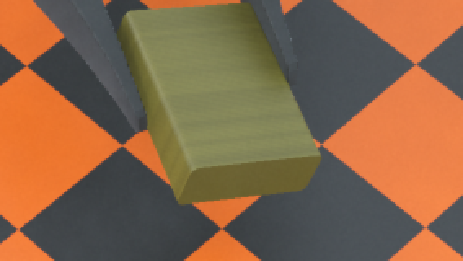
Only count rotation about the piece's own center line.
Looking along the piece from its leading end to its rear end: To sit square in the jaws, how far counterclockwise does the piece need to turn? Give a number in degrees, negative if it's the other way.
18.2
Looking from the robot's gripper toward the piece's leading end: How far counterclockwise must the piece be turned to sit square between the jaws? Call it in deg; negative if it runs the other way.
-18.2
